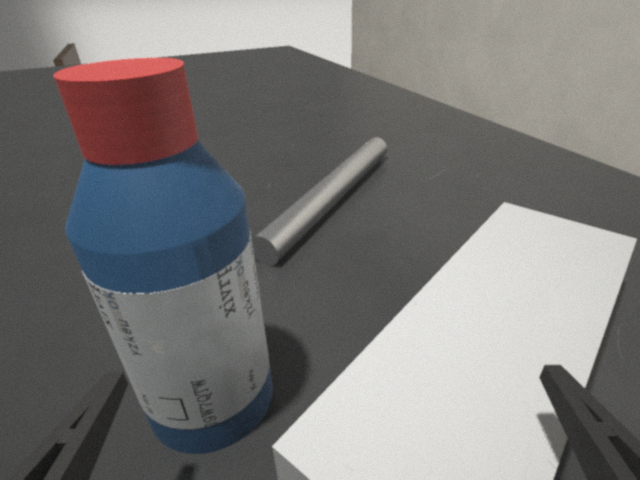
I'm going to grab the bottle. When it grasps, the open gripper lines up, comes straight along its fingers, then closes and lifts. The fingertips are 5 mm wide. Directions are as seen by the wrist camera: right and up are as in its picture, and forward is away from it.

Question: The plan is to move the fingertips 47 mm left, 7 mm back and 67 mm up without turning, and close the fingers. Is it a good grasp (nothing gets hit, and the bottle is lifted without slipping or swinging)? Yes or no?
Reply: Yes

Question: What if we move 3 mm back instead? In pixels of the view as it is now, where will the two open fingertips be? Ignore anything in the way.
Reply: (120, 381) and (547, 375)

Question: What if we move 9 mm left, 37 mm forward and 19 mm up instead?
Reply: (149, 288) and (455, 281)

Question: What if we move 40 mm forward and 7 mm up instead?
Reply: (179, 321) and (479, 315)

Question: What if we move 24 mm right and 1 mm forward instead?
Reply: (220, 375) and (631, 369)

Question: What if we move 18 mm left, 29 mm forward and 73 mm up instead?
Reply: (114, 125) and (437, 115)

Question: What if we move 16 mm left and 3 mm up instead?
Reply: (62, 365) and (476, 358)

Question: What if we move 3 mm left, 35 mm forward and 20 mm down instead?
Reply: (165, 399) and (475, 395)

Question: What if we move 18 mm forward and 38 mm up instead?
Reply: (154, 232) and (508, 224)
